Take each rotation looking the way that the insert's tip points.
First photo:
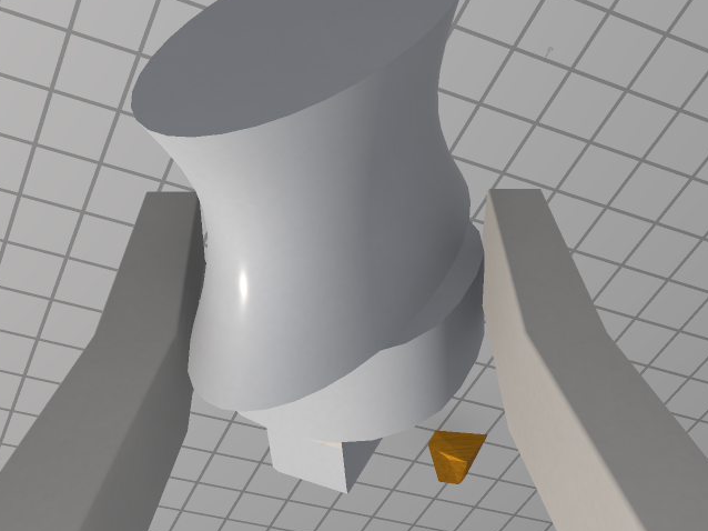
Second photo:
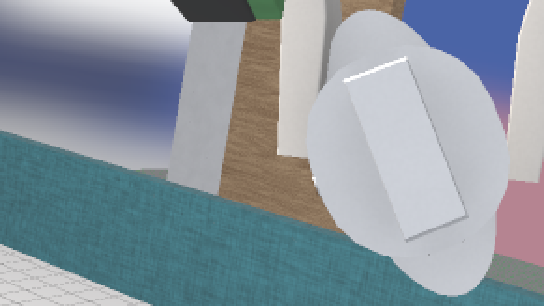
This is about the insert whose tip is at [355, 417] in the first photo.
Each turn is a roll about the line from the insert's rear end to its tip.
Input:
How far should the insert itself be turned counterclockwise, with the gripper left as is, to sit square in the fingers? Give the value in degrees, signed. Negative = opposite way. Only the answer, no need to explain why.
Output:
27
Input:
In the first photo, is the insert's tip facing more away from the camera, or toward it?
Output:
away
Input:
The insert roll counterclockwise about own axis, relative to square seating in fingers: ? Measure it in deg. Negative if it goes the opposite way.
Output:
-27
